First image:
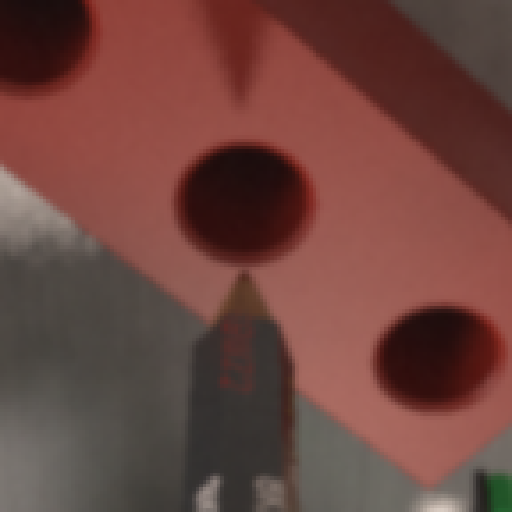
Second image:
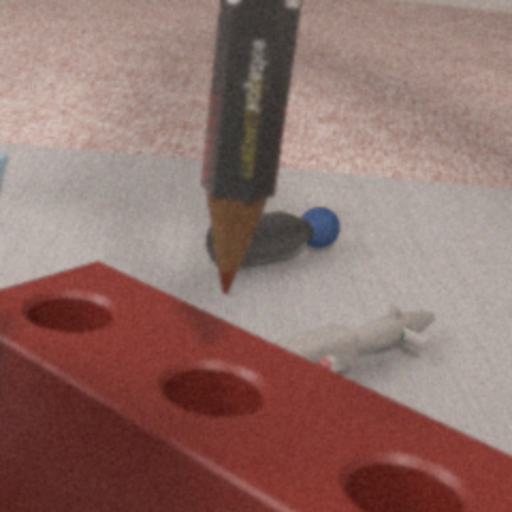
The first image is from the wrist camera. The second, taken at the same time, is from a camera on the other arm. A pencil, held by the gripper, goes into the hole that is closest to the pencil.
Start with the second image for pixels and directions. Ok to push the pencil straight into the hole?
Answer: Yes. It's lined up and straight, so guide it straight in.
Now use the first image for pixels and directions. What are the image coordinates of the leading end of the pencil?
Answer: (244, 273)
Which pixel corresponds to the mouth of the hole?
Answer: (245, 204)
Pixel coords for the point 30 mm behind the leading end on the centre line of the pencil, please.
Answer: (242, 446)
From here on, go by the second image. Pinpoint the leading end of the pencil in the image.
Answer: (225, 292)
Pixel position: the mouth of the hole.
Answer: (213, 386)
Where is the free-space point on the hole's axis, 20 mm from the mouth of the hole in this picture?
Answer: (228, 261)
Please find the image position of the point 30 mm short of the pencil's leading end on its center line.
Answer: (250, 80)
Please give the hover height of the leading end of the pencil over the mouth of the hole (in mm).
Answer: 15 mm
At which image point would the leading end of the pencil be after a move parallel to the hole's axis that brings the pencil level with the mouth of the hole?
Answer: (213, 386)
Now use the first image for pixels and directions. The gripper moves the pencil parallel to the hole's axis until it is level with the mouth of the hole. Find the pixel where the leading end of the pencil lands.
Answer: (245, 204)
